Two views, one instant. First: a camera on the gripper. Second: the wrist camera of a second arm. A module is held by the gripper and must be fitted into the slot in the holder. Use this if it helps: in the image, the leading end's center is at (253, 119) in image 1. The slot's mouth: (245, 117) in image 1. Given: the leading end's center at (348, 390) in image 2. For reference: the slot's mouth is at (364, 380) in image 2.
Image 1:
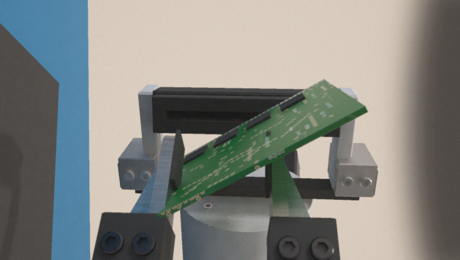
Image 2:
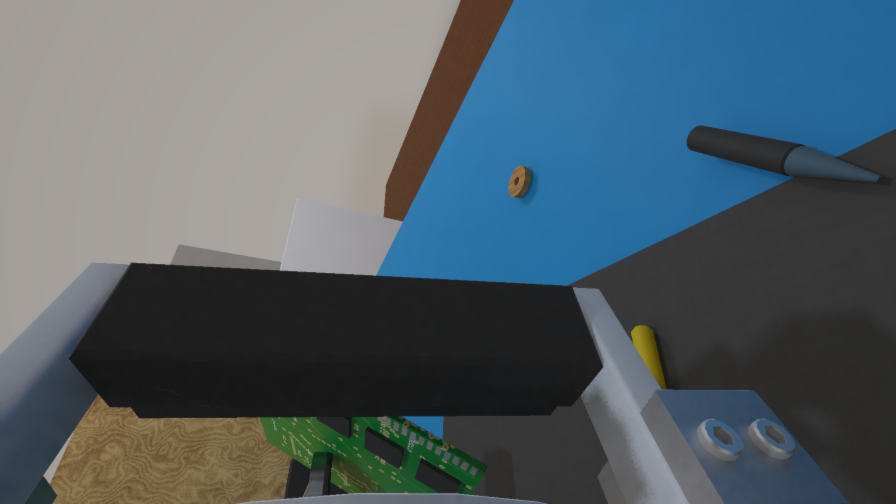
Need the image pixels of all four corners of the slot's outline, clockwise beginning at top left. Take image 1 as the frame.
(165, 110), (327, 113), (326, 123), (166, 120)
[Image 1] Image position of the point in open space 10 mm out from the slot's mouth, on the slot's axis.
(244, 121)
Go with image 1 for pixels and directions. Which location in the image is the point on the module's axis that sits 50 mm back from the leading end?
(249, 152)
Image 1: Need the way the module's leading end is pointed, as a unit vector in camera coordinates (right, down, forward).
[0.07, -0.22, 0.97]
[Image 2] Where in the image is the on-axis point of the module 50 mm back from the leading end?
(349, 471)
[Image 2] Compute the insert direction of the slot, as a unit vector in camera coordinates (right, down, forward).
[0.17, -0.72, -0.67]
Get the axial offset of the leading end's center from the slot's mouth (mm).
3.0 mm
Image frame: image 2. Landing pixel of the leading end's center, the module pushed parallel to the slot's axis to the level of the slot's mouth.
(348, 383)
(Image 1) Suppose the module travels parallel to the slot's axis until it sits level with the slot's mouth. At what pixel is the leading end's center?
(253, 118)
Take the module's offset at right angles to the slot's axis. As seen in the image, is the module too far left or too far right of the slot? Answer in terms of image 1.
Too far right
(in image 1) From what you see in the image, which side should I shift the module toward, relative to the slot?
The left
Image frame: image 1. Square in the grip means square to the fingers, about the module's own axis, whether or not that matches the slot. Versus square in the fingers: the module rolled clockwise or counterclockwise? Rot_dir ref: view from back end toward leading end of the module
Counterclockwise
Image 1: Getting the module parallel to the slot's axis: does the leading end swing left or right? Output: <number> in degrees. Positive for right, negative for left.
-1
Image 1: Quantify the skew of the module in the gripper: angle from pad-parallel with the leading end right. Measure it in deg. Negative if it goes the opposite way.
+2
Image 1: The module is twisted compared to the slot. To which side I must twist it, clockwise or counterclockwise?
Clockwise
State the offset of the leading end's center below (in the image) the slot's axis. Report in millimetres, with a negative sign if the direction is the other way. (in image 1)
+0.6
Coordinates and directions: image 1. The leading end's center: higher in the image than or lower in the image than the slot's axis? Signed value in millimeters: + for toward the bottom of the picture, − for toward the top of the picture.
+0.6
